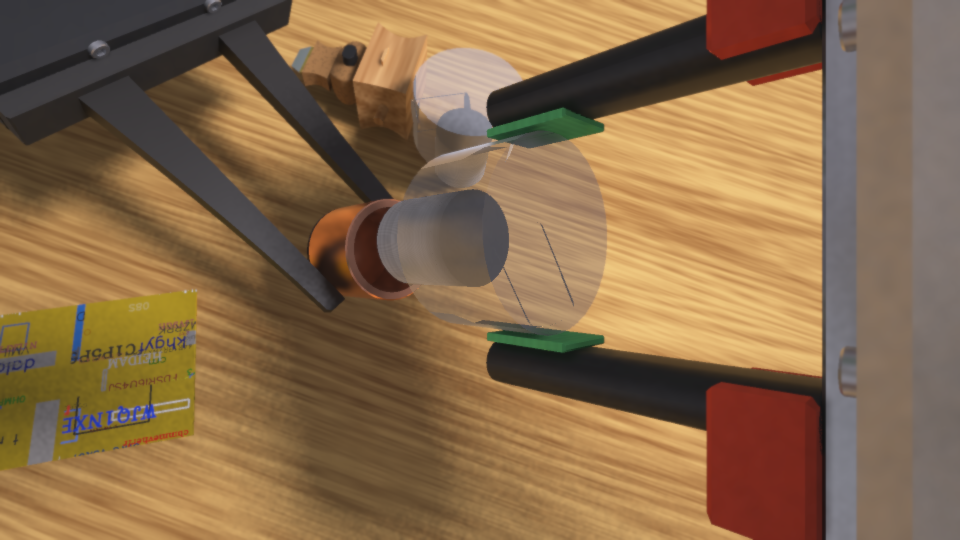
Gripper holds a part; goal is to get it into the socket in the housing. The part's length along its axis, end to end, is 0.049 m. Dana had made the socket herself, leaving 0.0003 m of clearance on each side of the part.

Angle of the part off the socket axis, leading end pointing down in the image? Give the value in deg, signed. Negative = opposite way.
0
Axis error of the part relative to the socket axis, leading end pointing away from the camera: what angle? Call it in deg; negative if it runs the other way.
-3
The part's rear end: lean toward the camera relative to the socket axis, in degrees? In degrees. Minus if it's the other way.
-3
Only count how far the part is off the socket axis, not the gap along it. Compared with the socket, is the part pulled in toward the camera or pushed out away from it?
Pushed out
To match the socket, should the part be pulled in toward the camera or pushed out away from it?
Pulled in
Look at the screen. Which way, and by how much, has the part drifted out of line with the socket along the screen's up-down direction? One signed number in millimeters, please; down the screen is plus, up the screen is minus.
-1.8 mm
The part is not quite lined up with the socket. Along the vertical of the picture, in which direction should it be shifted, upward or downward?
Downward
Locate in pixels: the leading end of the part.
(411, 242)
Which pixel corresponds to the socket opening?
(393, 249)
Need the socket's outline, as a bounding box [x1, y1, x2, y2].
[353, 207, 427, 292]
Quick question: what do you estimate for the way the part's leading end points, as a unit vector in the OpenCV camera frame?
[-0.70, 0.00, 0.72]
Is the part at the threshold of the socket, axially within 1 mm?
no
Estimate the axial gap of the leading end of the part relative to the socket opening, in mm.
5.0 mm
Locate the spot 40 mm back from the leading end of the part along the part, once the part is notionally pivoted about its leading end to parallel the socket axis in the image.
(514, 234)
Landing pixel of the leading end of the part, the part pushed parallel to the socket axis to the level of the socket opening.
(401, 242)
